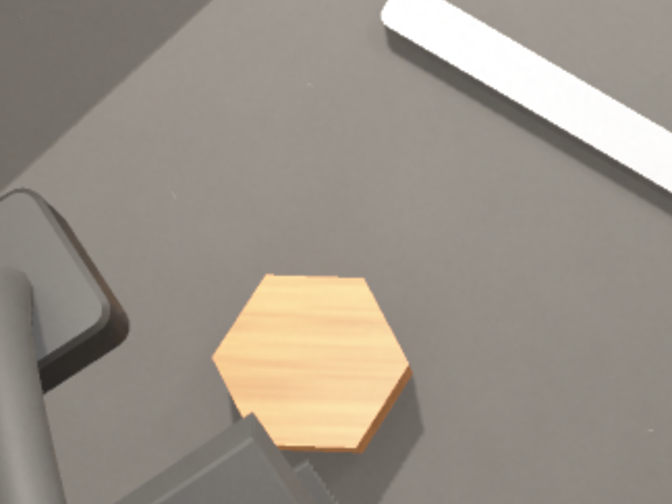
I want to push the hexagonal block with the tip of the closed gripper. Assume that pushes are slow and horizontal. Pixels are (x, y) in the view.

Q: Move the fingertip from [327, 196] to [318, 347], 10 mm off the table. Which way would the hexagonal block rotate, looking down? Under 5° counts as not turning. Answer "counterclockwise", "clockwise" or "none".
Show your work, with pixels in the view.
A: In the view, it goes mostly down.
The center of mass is at [315, 365].
The push's line passes through the center of mass.
Pushing down, through the center of mass, slides it with almost no turn.
Answer: none
